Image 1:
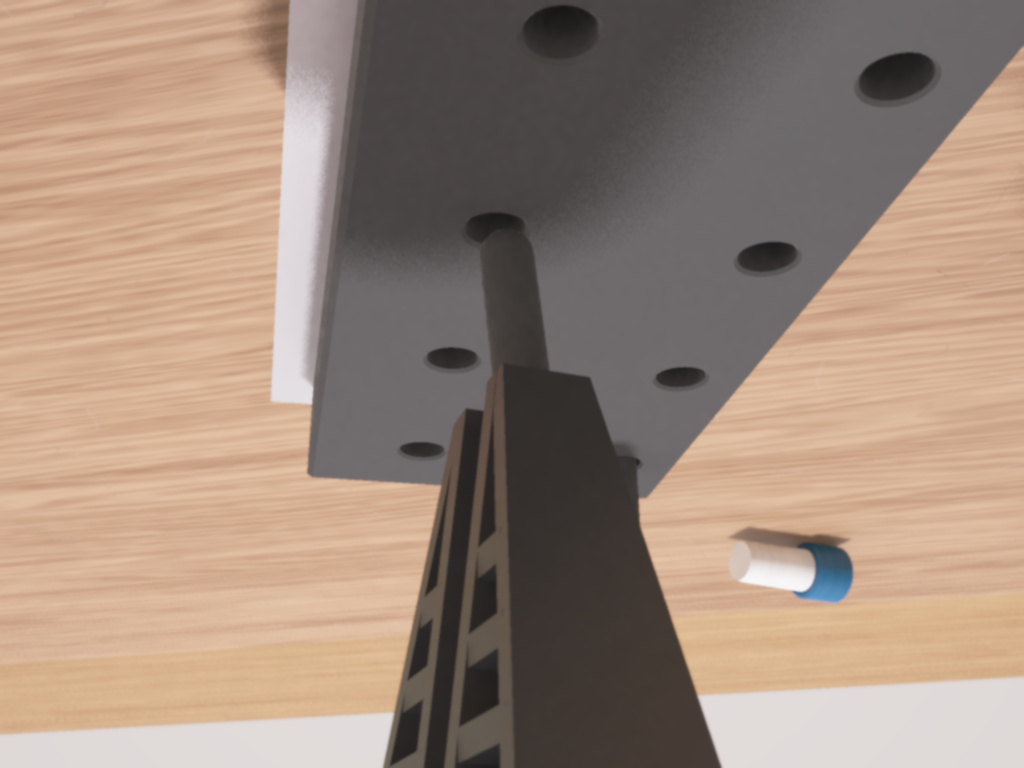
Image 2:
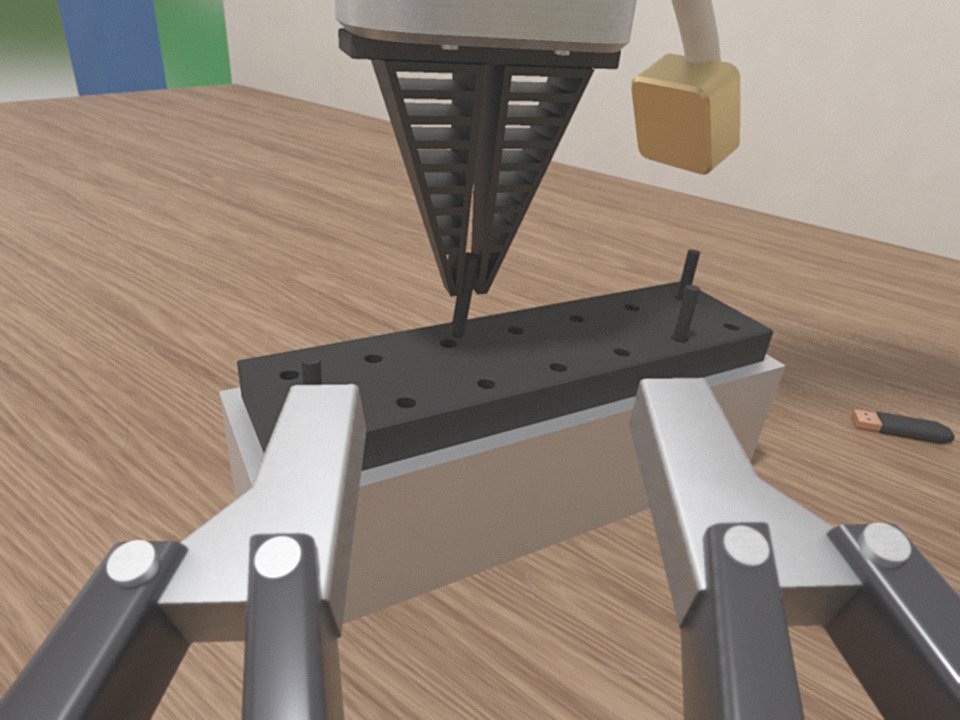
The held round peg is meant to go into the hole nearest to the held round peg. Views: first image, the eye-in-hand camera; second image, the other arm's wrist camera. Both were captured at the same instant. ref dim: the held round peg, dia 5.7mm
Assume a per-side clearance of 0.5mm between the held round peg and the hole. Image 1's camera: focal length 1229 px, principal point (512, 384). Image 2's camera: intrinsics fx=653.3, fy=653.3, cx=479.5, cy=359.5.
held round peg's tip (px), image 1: (504, 234)
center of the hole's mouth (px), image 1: (495, 232)
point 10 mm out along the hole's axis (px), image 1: (495, 314)
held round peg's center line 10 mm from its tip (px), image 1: (514, 316)
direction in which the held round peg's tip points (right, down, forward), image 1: [-0.10, -0.87, 0.48]
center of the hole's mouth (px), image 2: (448, 343)
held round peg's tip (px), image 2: (456, 336)
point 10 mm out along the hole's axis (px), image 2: (449, 320)
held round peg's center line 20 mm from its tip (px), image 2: (464, 291)
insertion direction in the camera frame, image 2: [-0.07, 0.86, 0.51]
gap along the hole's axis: 2.4 mm
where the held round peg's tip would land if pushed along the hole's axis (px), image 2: (456, 342)
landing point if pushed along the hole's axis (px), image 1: (504, 215)

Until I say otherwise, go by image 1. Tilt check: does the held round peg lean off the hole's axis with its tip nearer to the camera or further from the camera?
further

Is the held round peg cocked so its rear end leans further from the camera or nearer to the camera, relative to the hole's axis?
nearer

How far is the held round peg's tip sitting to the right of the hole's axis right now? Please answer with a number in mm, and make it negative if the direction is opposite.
0.9

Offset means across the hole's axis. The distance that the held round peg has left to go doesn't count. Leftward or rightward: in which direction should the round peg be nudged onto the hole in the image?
Leftward

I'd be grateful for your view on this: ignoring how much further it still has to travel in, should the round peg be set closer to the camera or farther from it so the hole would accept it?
farther

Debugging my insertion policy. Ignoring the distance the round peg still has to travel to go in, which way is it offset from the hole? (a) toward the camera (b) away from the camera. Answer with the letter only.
a

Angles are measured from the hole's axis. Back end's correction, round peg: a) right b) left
b

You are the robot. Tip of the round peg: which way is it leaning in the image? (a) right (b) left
b

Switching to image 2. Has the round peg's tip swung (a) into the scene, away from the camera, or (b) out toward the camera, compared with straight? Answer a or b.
a

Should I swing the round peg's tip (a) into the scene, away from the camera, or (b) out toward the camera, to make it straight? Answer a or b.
b
